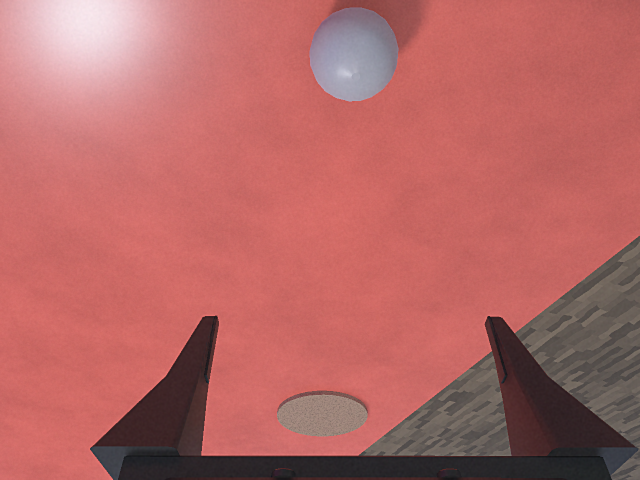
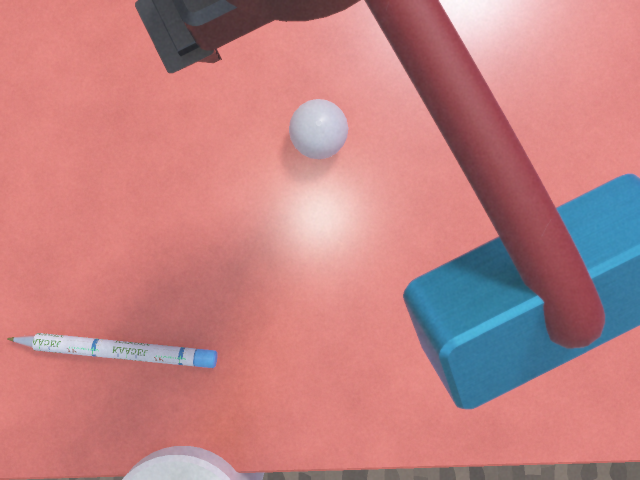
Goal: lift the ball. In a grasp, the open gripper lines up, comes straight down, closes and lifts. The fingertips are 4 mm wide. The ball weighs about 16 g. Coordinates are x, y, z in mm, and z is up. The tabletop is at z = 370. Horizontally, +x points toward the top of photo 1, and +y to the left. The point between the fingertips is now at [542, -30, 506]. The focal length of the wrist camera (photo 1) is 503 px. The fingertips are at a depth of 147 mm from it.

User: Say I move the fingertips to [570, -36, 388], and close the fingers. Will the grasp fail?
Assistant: No.

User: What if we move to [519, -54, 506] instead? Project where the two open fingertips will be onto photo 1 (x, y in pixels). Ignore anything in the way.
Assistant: [302, 361] and [543, 361]

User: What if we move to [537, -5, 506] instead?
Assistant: [133, 327] and [395, 328]

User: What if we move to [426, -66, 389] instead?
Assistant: [328, 276] and [454, 276]

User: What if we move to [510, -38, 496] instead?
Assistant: [256, 351] and [479, 352]

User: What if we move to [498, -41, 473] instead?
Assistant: [271, 316] and [466, 317]

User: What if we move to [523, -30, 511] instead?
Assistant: [225, 368] and [475, 368]

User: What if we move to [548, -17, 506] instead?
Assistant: [168, 305] and [444, 306]
